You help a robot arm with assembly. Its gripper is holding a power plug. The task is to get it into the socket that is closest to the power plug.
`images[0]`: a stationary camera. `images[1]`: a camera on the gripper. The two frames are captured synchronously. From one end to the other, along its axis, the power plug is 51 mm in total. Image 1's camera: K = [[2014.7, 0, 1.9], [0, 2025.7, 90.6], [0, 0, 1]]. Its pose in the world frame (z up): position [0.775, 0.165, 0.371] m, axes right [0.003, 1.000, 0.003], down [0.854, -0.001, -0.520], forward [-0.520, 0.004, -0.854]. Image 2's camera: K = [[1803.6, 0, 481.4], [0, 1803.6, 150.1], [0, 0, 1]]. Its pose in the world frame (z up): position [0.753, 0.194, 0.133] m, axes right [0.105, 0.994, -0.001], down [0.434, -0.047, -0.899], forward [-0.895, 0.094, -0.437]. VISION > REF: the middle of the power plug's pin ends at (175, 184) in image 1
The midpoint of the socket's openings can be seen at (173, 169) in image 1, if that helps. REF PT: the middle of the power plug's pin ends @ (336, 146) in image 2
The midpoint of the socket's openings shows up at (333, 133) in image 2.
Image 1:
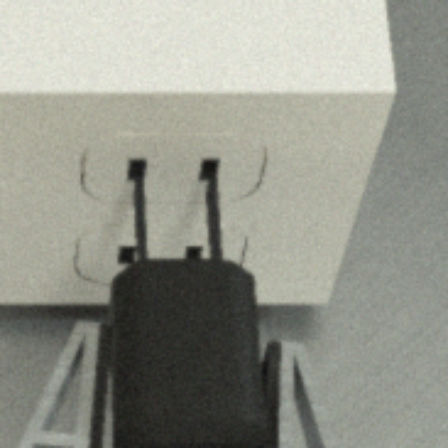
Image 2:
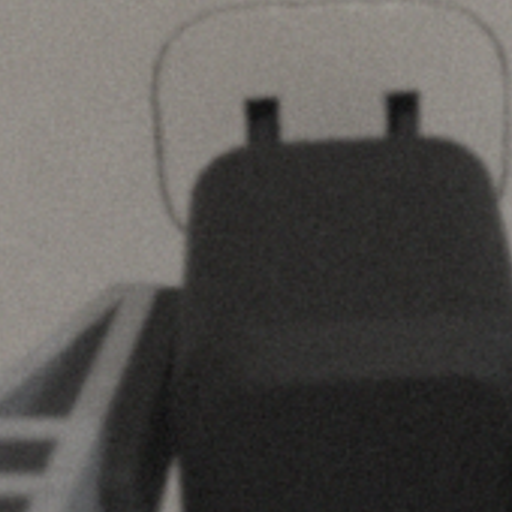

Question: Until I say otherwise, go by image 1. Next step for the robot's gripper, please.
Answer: It's lined up and straight, so slide it straight in.
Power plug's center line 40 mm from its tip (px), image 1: (186, 399)
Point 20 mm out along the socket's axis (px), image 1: (178, 272)
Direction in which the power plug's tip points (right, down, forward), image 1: [0.00, -0.85, 0.52]
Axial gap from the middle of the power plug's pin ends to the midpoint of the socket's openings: 3 mm
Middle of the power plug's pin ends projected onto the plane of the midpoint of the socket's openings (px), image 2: (335, 132)
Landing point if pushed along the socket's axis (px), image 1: (174, 169)
